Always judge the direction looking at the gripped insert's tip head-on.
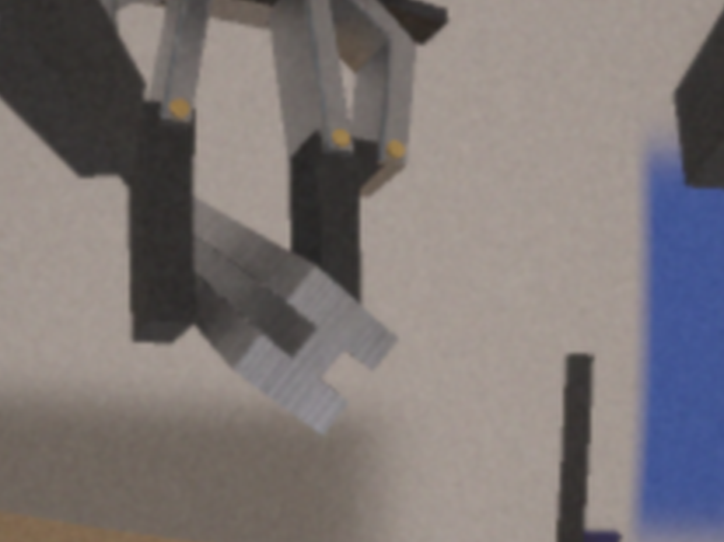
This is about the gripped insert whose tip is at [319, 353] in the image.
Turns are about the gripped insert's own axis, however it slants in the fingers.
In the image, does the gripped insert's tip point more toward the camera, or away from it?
toward
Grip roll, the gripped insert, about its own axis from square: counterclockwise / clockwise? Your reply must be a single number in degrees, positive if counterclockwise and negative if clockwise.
-31
